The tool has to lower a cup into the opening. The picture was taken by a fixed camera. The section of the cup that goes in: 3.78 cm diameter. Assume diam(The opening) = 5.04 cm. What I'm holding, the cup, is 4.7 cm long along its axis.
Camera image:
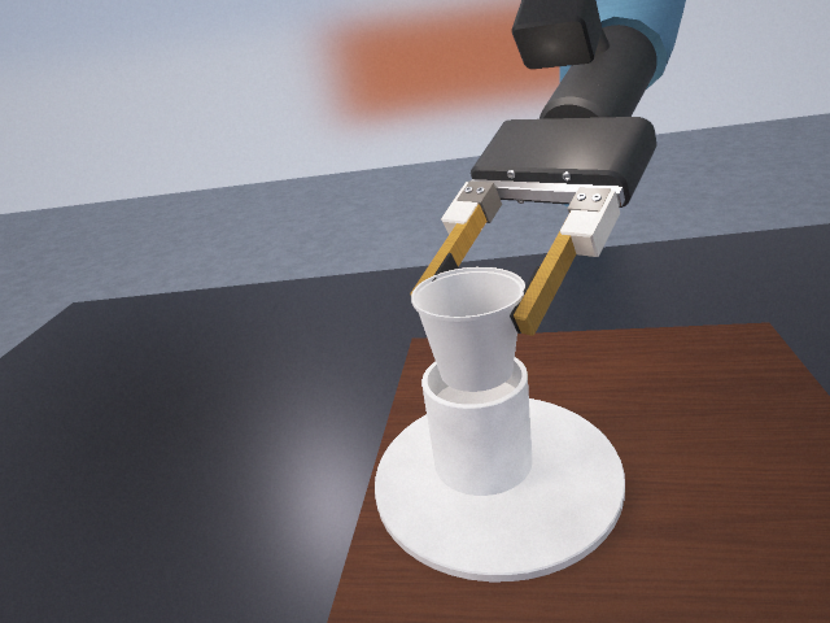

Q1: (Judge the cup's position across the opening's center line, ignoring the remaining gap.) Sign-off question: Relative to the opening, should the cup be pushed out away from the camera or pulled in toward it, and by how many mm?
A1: Out away from the camera, 3.0 mm
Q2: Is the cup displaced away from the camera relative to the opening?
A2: No
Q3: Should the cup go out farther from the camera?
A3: Yes
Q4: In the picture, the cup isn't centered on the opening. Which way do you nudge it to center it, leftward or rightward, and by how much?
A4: Leftward, 1.6 mm
